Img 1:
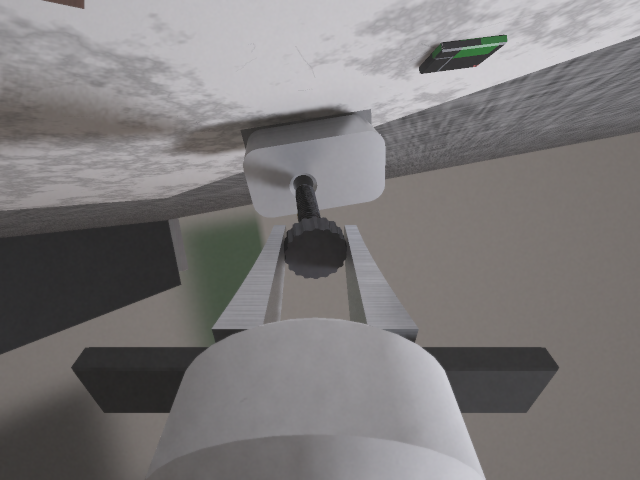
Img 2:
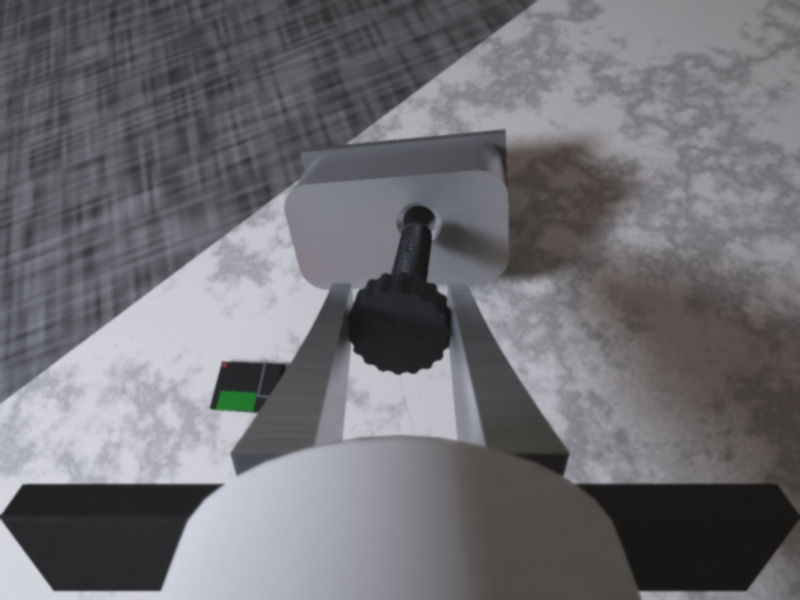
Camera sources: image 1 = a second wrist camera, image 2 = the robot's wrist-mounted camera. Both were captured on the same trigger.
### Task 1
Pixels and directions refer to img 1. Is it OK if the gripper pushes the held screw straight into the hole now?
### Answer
Yes. It's lined up and straight, so guide it straight in.
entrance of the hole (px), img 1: (303, 185)
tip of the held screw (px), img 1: (304, 192)
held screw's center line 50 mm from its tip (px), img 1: (316, 252)
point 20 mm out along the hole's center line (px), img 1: (306, 204)
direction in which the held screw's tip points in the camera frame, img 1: [-0.11, -0.57, 0.82]
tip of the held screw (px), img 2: (416, 235)
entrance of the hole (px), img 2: (419, 223)
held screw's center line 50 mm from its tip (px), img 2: (398, 331)
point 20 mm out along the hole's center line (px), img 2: (413, 252)
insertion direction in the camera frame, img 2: [0.11, -0.54, 0.83]
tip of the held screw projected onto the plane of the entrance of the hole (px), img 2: (419, 224)
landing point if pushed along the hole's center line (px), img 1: (303, 185)
